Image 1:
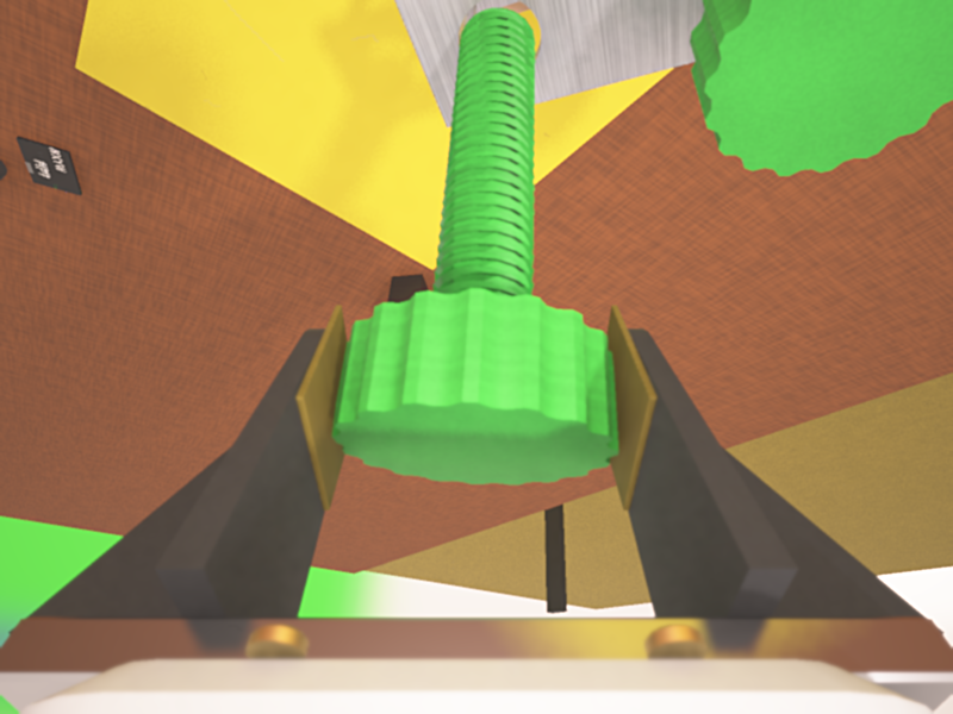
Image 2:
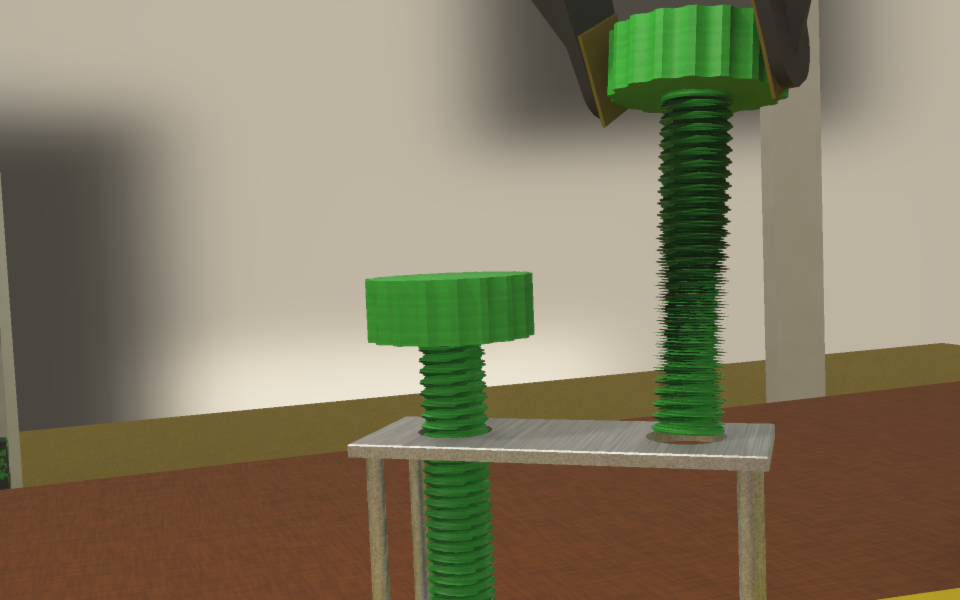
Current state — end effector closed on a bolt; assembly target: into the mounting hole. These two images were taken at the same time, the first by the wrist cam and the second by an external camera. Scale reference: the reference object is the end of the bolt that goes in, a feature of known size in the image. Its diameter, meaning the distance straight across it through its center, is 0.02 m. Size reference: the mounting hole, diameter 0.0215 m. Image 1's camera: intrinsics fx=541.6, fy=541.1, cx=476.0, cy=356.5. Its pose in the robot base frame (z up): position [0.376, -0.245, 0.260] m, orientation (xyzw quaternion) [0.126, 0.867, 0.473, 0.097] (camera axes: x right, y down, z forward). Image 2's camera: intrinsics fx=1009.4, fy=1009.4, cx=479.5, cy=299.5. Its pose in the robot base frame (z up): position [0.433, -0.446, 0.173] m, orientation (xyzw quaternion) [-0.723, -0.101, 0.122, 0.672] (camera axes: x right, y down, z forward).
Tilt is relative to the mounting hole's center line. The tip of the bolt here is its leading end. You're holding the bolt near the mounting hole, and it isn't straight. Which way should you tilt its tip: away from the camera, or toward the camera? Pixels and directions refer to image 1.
away

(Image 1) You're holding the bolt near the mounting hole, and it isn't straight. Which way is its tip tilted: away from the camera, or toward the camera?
toward

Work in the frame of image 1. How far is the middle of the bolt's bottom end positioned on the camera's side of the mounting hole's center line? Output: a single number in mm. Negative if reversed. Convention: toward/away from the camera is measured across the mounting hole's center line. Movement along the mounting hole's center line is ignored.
0.0
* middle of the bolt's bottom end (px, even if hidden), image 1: (497, 43)
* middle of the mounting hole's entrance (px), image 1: (499, 41)
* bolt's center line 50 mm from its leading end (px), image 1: (488, 192)
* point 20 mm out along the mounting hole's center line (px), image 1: (497, 86)
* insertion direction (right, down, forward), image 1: [0.05, -0.84, 0.53]
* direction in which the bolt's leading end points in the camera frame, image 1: [0.05, -0.90, 0.44]
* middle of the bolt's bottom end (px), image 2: (688, 432)
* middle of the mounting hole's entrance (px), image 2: (686, 436)
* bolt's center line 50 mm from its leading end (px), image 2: (692, 246)
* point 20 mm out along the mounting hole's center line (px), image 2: (684, 362)
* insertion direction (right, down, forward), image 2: [0.04, 1.00, 0.07]
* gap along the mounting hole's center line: 1.1 mm
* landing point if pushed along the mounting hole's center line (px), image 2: (688, 436)
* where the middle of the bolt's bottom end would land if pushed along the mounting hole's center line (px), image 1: (497, 41)
